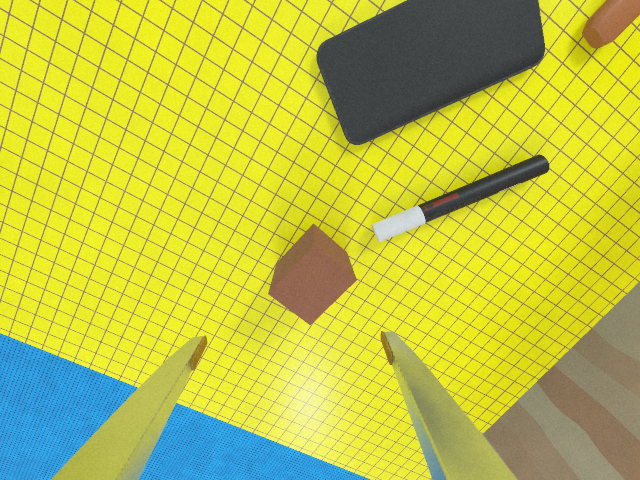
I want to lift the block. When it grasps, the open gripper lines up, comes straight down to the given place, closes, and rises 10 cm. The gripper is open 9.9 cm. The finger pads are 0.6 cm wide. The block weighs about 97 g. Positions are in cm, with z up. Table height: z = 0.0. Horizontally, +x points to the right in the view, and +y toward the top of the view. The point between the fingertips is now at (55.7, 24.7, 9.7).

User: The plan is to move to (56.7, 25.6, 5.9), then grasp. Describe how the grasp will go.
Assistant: The fingers miss it, and close on air.

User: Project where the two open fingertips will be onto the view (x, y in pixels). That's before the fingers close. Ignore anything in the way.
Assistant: (239, 292) and (383, 289)

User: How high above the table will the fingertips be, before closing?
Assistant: 5.9 cm

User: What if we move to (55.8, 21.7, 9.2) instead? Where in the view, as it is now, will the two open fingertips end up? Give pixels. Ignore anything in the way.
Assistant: (218, 375) and (377, 371)

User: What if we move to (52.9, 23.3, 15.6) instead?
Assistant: (84, 472) and (342, 461)

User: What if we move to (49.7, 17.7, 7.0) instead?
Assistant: (147, 399) and (284, 395)

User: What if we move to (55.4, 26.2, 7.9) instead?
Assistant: (209, 300) and (370, 297)
